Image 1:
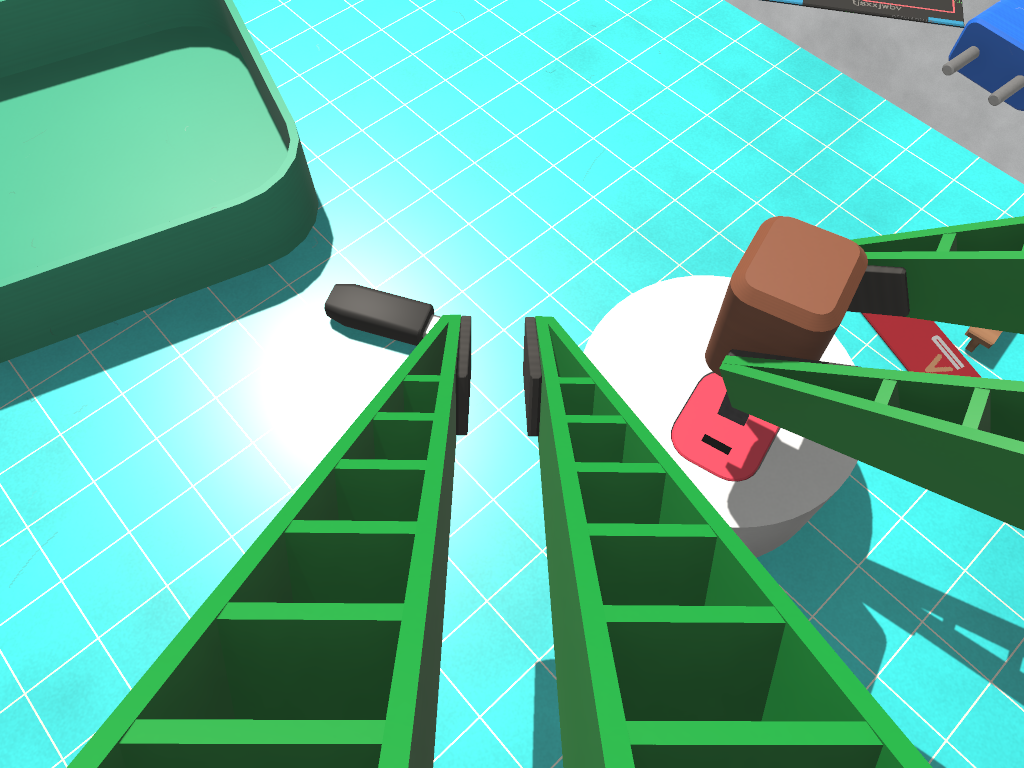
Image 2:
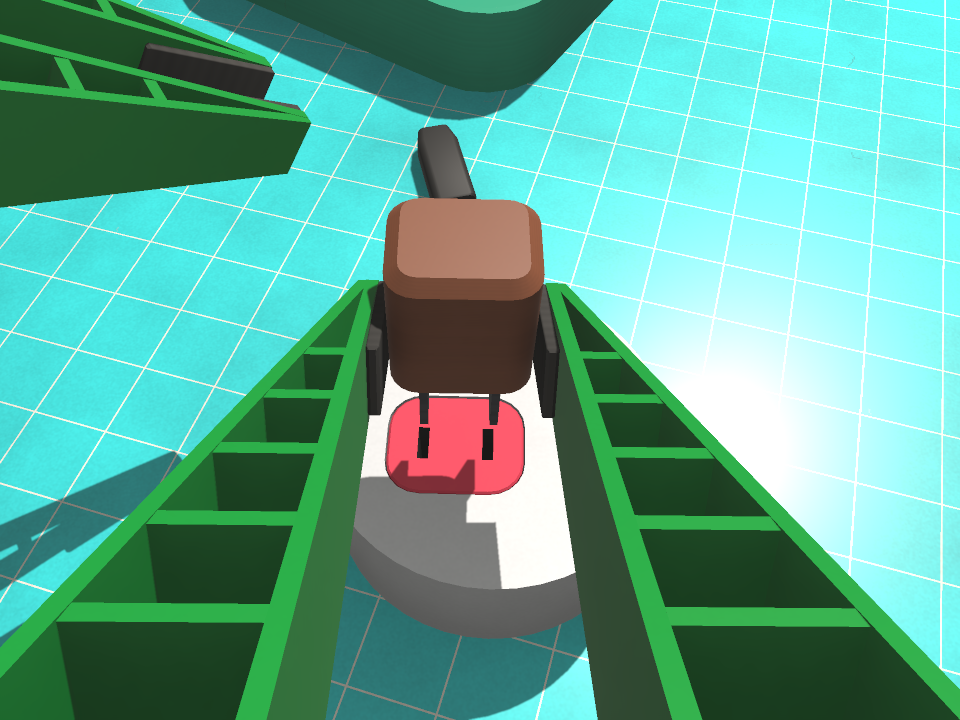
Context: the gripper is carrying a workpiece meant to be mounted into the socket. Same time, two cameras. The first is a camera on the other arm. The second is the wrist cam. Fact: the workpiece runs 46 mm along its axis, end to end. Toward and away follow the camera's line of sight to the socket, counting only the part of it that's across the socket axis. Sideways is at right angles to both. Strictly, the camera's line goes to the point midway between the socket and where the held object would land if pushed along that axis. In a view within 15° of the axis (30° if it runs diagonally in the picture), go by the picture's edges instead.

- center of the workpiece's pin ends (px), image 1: [742, 397]
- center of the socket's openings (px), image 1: [728, 423]
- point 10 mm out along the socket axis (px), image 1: [738, 404]
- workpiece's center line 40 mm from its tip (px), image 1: [793, 284]
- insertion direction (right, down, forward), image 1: [0.00, 0.49, 0.87]
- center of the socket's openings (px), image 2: [455, 443]
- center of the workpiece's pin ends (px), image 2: [458, 411]
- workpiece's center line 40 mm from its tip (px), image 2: [463, 265]
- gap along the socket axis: 12.2 mm
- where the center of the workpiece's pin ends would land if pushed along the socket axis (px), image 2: [459, 443]
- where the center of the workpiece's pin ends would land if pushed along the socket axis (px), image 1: [729, 421]

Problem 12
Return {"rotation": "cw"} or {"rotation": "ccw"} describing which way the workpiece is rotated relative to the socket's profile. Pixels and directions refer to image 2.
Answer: {"rotation": "ccw"}

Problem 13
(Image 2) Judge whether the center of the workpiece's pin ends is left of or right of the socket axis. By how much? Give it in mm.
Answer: right, 0.8 mm

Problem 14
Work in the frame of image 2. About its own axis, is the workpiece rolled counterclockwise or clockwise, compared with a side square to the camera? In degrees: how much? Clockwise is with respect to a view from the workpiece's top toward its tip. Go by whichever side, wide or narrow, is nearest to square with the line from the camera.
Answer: counterclockwise, 1°

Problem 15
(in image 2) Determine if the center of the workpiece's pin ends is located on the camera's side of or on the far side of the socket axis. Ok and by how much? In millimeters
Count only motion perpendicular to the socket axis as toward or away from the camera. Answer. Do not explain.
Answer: 0.0 mm

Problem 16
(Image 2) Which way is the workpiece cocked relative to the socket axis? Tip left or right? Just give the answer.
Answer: left

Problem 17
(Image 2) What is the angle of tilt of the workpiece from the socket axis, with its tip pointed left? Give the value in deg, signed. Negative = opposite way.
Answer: 2

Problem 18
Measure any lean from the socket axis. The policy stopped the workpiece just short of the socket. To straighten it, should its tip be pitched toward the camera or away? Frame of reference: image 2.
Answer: Its tip should be pitched away from the camera.

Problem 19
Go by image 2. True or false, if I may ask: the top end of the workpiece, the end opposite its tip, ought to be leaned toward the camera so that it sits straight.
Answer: True

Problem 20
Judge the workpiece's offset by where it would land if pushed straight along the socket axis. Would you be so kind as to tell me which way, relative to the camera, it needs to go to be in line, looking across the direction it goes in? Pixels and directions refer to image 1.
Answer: Toward the camera
